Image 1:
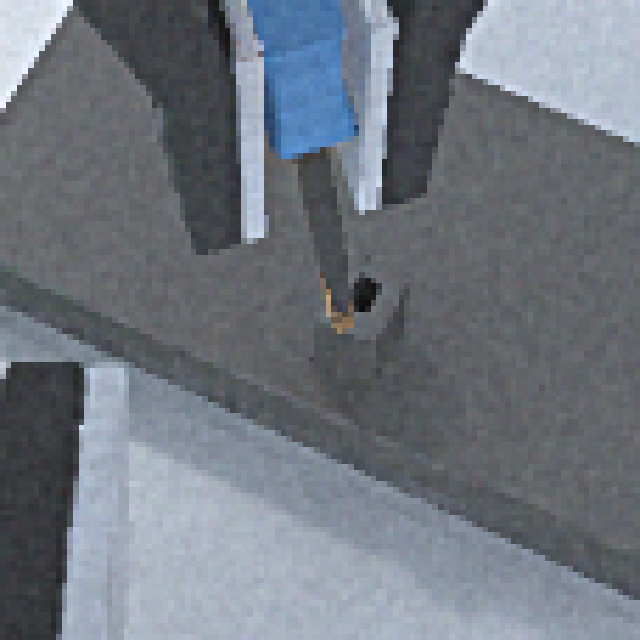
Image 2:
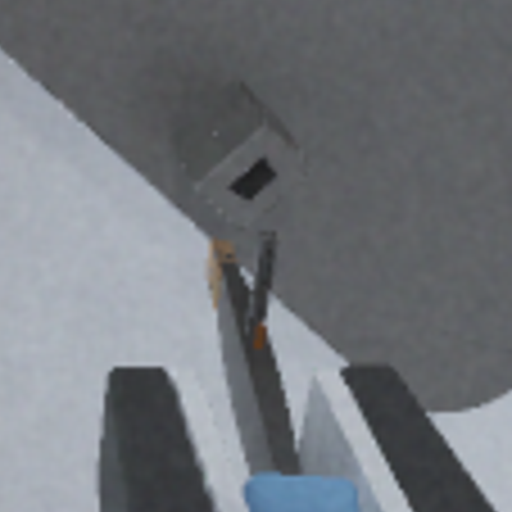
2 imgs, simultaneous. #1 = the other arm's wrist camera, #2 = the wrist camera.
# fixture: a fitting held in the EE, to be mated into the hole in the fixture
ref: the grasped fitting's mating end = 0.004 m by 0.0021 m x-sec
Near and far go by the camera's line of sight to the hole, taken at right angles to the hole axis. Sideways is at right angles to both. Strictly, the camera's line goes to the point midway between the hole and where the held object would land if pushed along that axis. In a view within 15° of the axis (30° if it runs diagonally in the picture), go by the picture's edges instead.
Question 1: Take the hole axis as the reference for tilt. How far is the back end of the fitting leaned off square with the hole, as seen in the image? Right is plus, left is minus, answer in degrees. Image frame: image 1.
-6°
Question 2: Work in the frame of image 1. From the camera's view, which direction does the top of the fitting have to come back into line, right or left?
Right
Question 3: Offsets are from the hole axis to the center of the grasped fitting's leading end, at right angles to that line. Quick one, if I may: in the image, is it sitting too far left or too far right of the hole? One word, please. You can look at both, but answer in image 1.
left
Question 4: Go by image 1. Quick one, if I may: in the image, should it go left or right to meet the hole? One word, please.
right
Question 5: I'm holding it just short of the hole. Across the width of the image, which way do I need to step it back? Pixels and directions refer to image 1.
To the right.
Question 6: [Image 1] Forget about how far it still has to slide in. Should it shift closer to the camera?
No
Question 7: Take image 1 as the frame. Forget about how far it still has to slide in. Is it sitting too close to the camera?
Yes
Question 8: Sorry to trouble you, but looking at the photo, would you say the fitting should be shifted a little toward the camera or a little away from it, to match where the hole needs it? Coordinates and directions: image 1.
away
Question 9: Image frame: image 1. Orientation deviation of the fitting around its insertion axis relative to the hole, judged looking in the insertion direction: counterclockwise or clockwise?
counterclockwise
